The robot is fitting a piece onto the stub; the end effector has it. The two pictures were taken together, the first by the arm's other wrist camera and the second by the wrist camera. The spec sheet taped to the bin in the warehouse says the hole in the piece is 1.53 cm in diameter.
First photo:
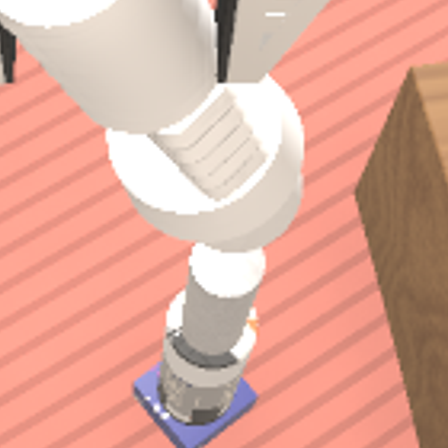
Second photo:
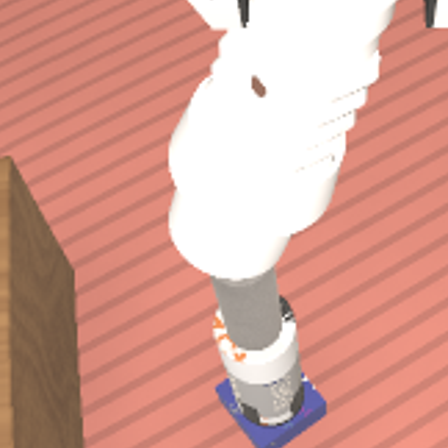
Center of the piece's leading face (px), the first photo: (237, 189)
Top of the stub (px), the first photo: (228, 261)
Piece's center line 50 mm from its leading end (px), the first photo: (162, 82)
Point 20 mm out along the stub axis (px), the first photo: (238, 221)
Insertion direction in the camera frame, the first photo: [-0.01, 0.40, 0.92]
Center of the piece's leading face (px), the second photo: (228, 226)
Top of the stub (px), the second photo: (239, 256)
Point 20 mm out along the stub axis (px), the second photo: (230, 213)
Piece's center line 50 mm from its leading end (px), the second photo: (296, 57)
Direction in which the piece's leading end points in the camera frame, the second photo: [-0.32, 0.60, 0.74]
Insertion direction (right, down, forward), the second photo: [-0.01, 0.54, 0.84]
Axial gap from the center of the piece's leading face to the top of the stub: 23.5 mm
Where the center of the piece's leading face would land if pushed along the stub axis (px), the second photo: (239, 276)
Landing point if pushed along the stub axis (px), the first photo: (226, 238)
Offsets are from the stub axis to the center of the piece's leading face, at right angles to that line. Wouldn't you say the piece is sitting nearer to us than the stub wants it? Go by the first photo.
No
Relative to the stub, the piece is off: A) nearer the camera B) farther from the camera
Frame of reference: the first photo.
B
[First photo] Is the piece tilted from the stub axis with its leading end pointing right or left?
Right
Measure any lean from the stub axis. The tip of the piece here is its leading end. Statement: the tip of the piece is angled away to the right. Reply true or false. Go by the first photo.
true
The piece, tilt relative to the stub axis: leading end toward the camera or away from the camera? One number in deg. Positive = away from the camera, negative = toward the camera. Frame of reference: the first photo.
11
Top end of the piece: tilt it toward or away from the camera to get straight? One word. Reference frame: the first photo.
away
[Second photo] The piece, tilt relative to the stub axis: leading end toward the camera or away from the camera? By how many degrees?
Toward, 2°
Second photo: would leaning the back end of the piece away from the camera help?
no
